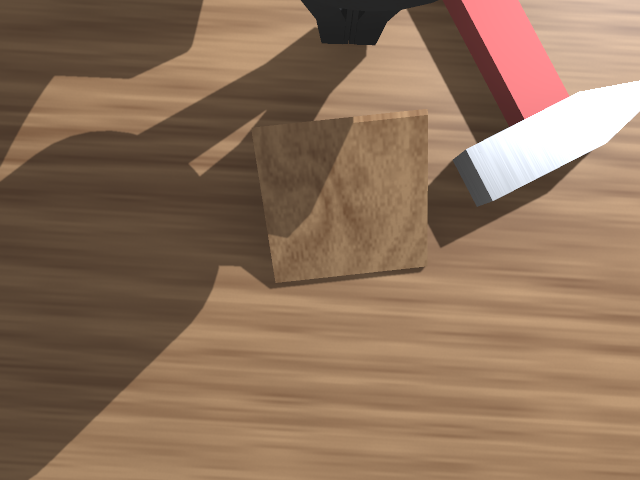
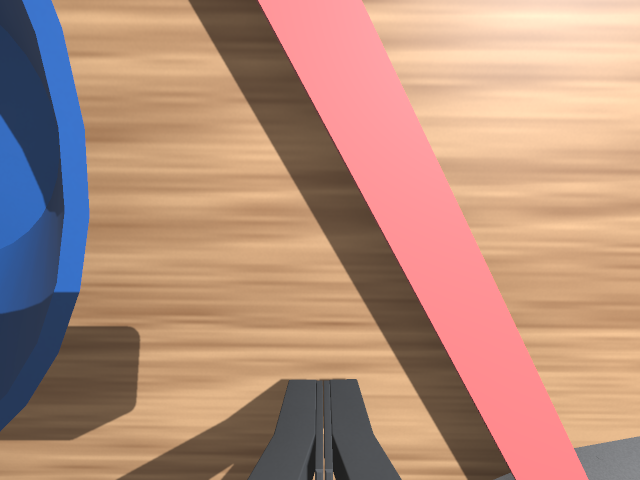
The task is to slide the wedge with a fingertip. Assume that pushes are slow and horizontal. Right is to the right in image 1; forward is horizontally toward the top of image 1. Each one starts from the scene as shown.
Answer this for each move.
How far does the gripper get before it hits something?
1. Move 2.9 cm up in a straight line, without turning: All the way
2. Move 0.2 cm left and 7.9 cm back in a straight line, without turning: About 3.4 cm
